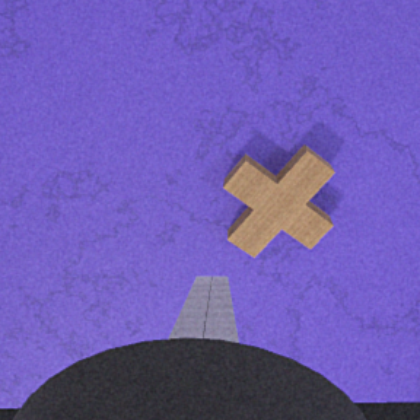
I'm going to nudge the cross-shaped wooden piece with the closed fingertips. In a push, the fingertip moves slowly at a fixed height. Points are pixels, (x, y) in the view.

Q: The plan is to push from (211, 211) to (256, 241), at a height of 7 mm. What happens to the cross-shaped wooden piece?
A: It slides, and turns counterclockwise by about 30° (seen from above).
